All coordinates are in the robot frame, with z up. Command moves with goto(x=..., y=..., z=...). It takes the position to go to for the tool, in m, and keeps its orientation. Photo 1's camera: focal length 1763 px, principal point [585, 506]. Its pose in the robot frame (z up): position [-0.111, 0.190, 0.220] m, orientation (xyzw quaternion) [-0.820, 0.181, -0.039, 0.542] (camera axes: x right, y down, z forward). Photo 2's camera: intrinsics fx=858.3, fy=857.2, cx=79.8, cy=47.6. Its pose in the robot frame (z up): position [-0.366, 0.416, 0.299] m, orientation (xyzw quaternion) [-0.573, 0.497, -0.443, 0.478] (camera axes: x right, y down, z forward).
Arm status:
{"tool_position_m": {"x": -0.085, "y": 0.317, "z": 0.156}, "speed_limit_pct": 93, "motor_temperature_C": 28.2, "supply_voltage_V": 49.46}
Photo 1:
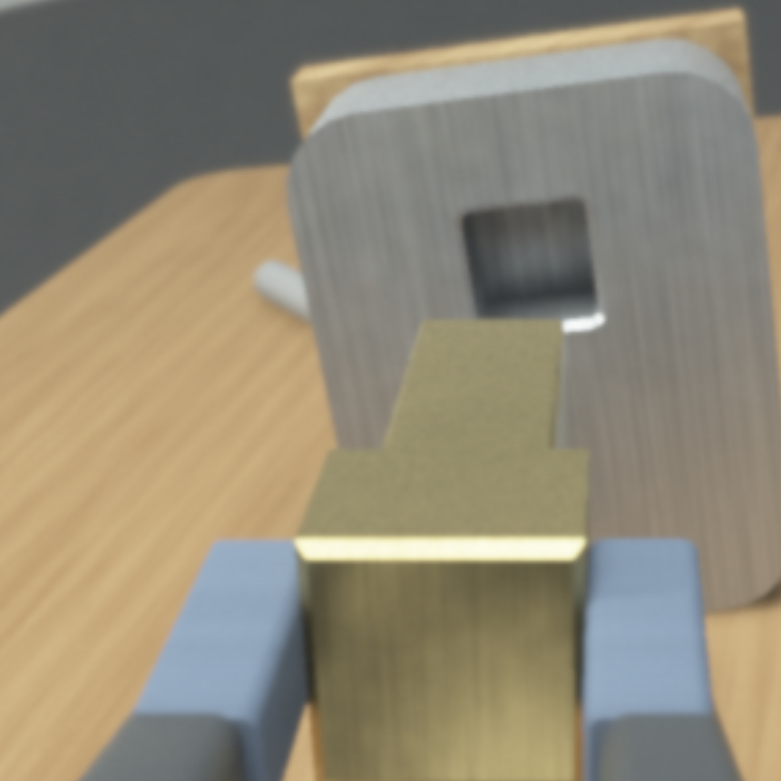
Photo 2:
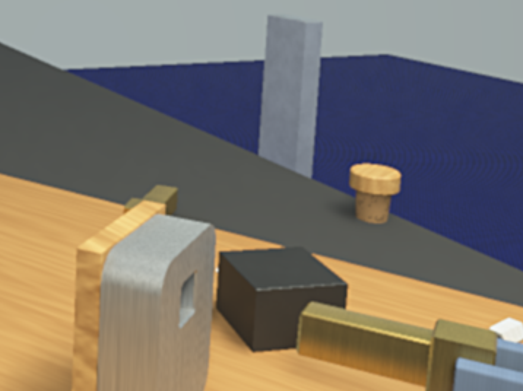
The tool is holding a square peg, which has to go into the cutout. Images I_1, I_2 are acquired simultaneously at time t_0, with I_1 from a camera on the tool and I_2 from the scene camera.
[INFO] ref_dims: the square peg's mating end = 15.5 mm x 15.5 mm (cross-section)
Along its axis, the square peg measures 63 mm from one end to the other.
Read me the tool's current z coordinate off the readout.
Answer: 0.156 m
